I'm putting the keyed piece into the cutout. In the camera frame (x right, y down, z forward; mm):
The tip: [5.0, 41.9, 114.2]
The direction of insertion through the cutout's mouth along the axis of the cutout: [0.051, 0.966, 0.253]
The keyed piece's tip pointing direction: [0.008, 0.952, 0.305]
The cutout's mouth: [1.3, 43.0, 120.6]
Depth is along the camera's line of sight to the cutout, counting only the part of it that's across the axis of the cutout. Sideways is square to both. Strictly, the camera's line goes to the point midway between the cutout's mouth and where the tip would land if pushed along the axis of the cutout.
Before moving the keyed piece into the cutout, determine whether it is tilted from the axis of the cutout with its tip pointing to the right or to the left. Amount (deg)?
2° left
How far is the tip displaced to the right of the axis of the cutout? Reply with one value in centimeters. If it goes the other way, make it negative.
0.39
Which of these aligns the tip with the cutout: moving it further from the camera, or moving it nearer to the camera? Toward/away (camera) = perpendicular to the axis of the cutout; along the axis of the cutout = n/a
Further
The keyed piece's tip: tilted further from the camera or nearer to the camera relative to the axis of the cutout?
Further
